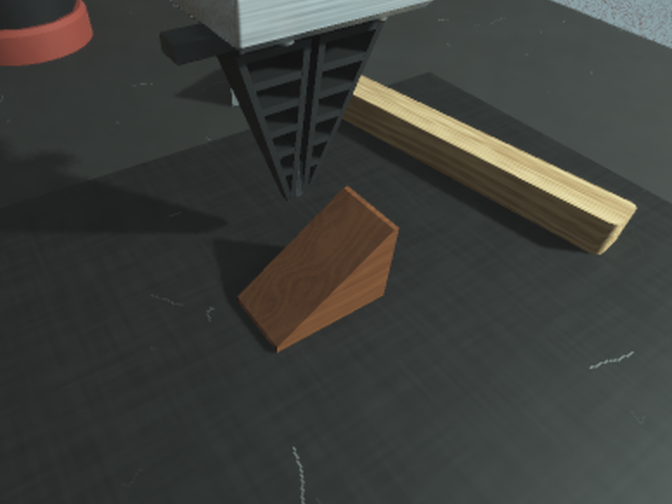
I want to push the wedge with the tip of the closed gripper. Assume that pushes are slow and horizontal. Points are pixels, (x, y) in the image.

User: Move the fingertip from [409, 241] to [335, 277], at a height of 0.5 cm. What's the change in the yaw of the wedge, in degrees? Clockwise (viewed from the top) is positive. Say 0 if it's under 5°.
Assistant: 0
